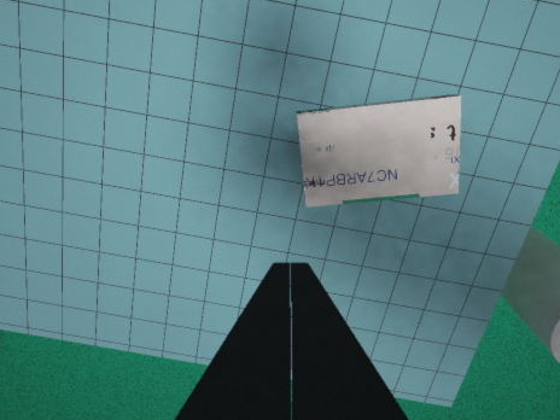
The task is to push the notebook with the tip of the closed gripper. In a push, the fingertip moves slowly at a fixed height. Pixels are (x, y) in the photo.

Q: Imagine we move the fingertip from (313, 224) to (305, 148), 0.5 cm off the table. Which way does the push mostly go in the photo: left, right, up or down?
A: up

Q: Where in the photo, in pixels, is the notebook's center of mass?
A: (377, 152)

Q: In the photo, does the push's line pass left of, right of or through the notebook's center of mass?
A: Left of it

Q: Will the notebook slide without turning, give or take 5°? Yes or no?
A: No
